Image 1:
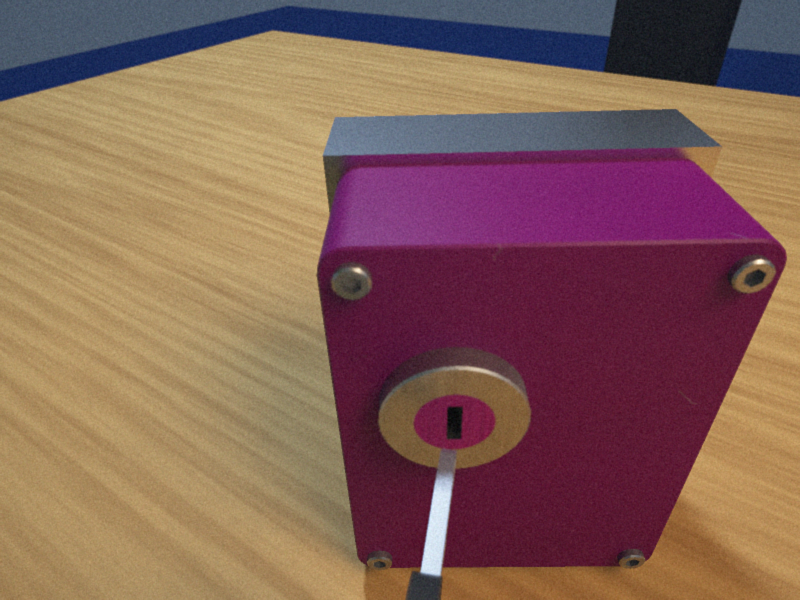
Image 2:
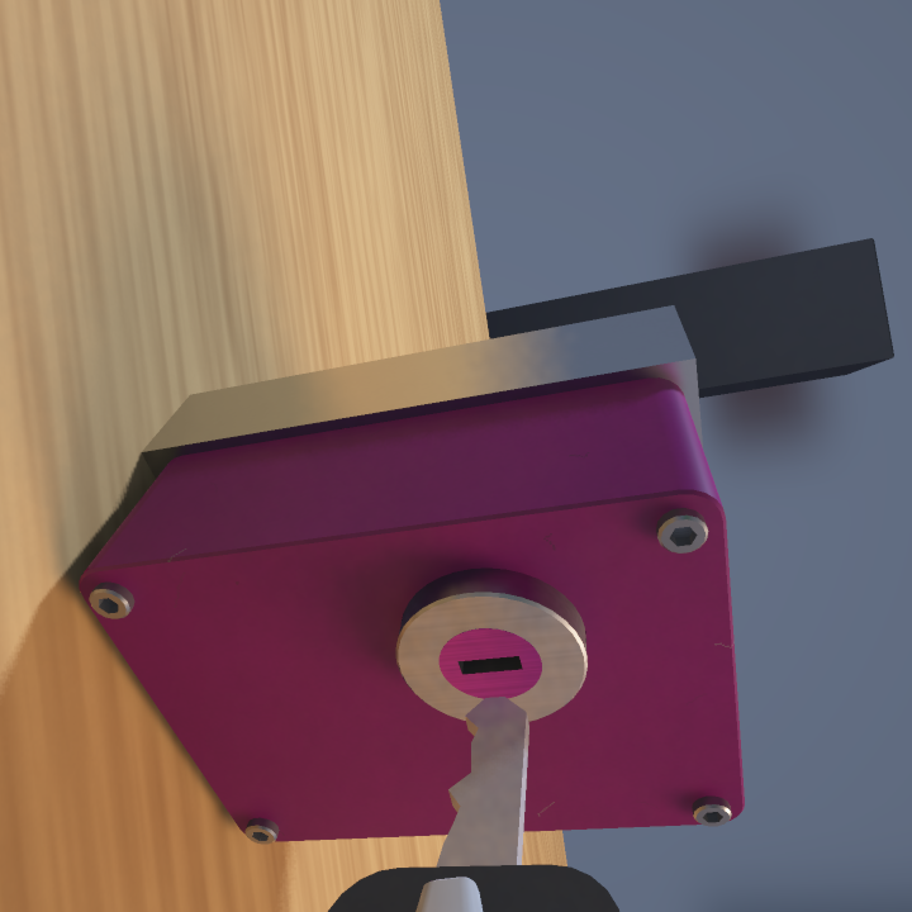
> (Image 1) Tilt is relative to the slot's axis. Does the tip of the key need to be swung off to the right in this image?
No.
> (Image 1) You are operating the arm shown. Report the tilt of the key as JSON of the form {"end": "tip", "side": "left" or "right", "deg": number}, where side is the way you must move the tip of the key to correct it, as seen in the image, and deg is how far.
{"end": "tip", "side": "left", "deg": 10}
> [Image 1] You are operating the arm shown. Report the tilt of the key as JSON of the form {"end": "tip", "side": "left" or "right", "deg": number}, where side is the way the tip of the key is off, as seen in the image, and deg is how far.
{"end": "tip", "side": "right", "deg": 10}
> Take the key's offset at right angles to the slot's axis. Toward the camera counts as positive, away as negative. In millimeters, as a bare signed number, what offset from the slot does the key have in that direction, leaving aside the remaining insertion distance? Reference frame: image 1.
1.8
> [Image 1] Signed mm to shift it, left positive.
-1.3 mm
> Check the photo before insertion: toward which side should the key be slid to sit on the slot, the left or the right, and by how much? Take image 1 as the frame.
The right, 1.3 mm
